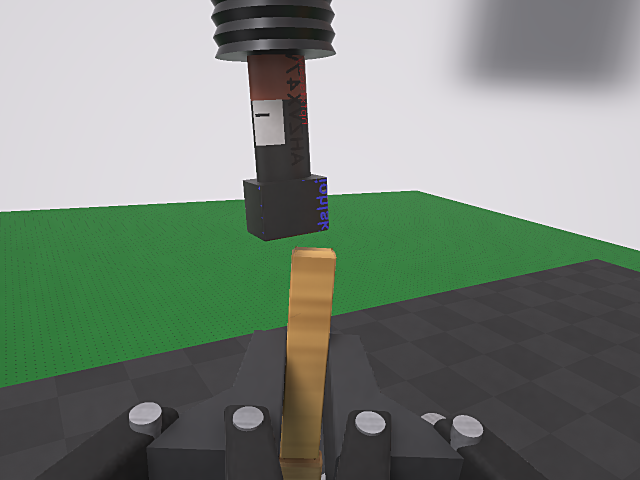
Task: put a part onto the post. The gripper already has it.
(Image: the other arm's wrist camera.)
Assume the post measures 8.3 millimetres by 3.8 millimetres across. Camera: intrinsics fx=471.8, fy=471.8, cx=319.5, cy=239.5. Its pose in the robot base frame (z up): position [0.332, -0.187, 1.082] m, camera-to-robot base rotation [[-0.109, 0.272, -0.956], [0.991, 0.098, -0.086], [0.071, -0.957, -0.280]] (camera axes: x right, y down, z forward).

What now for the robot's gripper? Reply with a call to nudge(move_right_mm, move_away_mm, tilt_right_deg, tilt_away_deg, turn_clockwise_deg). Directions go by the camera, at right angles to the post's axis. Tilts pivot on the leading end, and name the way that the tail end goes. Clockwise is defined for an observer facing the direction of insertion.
nudge(5.1, 0.2, 7, -2, 26)
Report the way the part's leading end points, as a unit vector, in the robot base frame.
[0.00, 0.12, -0.99]
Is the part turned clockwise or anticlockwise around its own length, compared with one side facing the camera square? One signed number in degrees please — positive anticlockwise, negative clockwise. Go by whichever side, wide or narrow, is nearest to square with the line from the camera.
24
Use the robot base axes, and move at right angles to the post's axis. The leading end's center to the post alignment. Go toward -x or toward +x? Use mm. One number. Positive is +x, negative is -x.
-1
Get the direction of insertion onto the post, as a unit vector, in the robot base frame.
[-0.02, 0.00, -1.00]
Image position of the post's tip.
[314, 249]
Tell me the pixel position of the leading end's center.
[288, 231]
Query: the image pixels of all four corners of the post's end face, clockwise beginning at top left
[295, 245], [332, 247], [333, 252], [295, 250]
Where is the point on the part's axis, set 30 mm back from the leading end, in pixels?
[276, 57]
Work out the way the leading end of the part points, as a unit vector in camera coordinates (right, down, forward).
[0.05, 0.96, 0.27]
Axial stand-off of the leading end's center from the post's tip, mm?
3 mm
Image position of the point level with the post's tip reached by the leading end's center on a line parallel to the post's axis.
[287, 247]
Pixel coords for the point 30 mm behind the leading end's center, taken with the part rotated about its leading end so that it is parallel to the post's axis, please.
[297, 57]
